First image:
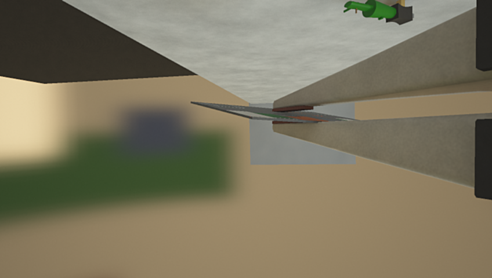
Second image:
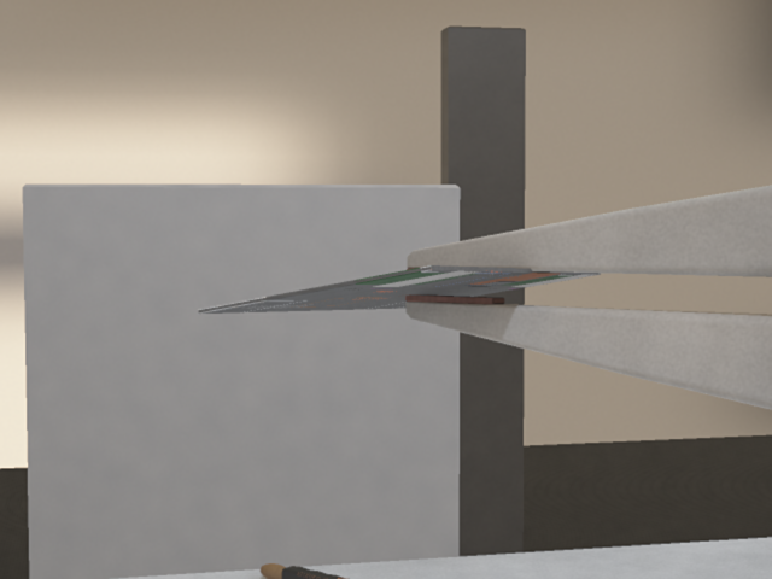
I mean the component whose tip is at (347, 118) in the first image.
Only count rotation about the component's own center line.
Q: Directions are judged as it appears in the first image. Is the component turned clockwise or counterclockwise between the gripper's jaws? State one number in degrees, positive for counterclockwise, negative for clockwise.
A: -11

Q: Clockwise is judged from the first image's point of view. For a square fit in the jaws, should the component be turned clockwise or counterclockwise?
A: Counterclockwise

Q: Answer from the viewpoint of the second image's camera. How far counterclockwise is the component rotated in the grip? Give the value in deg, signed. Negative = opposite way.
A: 11

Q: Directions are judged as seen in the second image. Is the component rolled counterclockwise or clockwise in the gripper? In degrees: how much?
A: Counterclockwise, 11 degrees
